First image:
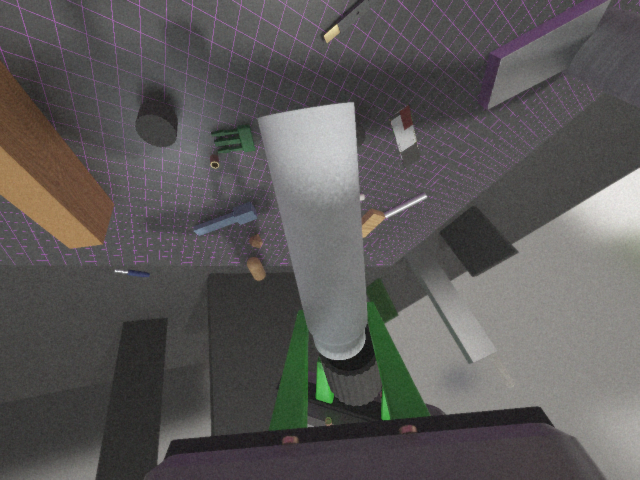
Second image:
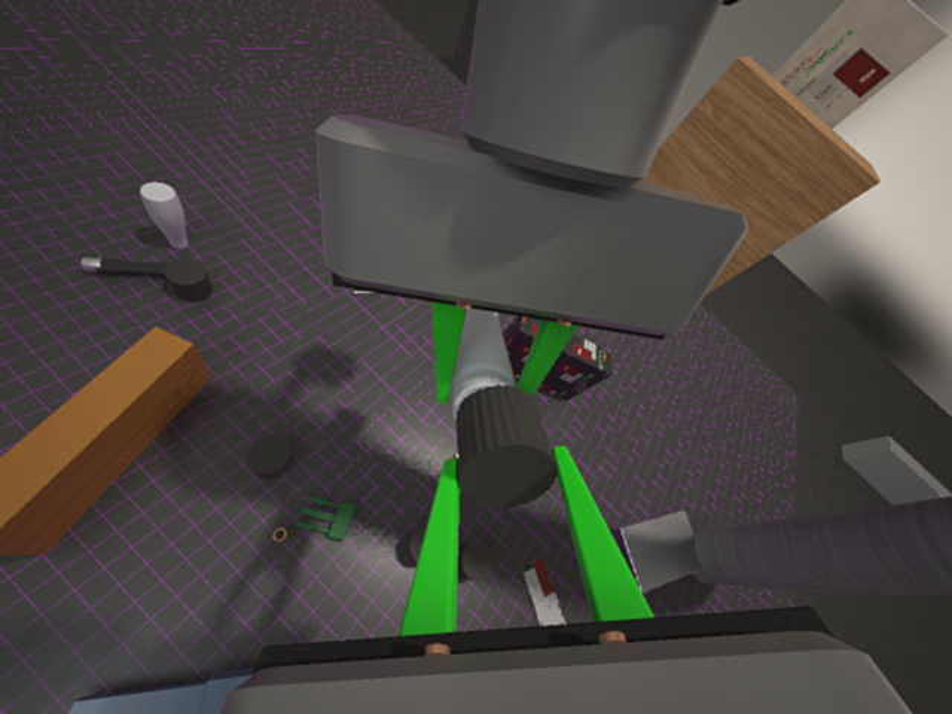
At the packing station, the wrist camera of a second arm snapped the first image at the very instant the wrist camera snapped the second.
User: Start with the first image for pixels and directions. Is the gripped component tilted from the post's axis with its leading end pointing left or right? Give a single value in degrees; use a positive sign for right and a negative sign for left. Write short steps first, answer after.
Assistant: Leading end at (348, 344)
20 mm back along its center line: (352, 366)
If it were straight, that would be at (351, 368)
The difference has a component of 1.5 px right
At about 1.78 px/mm, that's 1.5 / 1.78 = 0.8 mm
Its tail end leans asin(0.8 / 20) = 2° that way, so its leading end points left
Answer: -2
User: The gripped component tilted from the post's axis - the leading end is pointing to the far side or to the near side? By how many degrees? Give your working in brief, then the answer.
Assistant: Leading end at (348, 344)
20 mm back along its center line: (352, 366)
If it were straight, that would be at (351, 368)
The difference has a component of 1.8 px to the far side
At about 1.72 px/mm, that's 1.8 / 1.72 = 1.0 mm
Its tail end leans asin(1.0 / 20) = 3° that way, so its leading end points to the near side
Answer: 3 degrees to the near side
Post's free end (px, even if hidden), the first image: (339, 336)
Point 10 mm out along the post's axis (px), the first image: (341, 349)
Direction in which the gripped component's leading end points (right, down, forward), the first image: [-0.18, -0.84, -0.50]
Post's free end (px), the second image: (484, 411)
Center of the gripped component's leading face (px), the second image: (496, 417)
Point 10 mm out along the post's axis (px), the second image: (486, 428)
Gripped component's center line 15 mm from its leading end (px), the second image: (502, 446)
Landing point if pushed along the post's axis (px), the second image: (495, 409)
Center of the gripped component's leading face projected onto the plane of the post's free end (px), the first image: (347, 338)
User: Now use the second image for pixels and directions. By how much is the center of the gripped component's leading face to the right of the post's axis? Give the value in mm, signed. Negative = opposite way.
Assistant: 4.5
